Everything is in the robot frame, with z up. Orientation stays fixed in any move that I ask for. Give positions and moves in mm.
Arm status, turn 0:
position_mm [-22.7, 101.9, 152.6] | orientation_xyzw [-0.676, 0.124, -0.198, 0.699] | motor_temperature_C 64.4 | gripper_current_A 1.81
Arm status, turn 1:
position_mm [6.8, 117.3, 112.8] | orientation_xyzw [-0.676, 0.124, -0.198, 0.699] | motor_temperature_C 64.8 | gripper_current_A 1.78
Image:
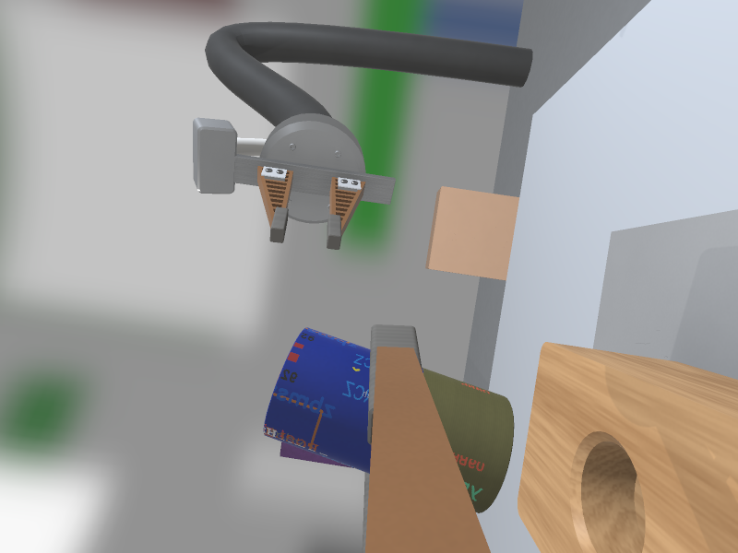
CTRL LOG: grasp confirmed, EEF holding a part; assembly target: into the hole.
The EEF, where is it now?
[6.8, 117.3, 112.8]
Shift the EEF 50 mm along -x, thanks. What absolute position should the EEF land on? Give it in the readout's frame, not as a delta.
[-43.2, 117.3, 112.8]
